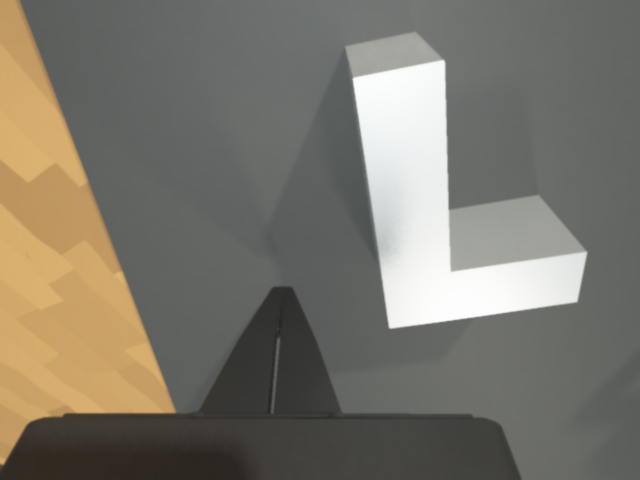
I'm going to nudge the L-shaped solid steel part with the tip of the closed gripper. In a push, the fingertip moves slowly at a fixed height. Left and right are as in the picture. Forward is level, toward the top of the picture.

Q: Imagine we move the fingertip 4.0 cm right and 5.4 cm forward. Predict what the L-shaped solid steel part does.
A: It slides, and turns clockwise by about 25° (seen from above).
